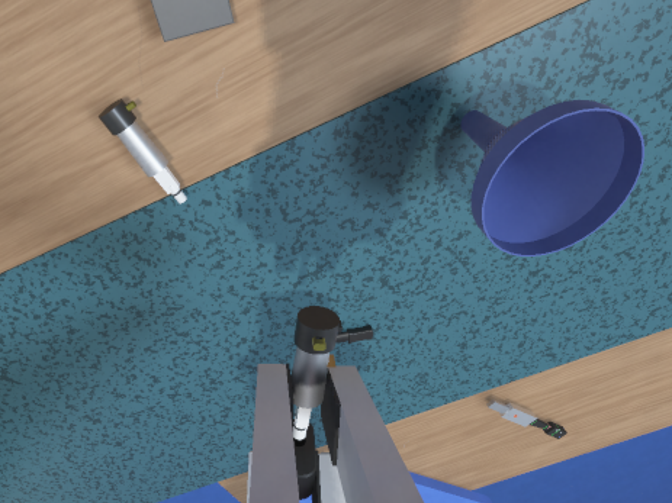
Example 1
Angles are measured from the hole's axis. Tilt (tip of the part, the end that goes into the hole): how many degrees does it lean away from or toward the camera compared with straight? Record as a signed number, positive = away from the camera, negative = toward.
-5°
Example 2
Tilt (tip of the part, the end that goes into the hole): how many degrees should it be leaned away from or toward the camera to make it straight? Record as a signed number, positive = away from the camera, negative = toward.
5°
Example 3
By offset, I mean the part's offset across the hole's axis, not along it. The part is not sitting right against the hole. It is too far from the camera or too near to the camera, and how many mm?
Too near to the camera, by 1.2 mm.
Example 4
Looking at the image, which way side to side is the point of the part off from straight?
Left
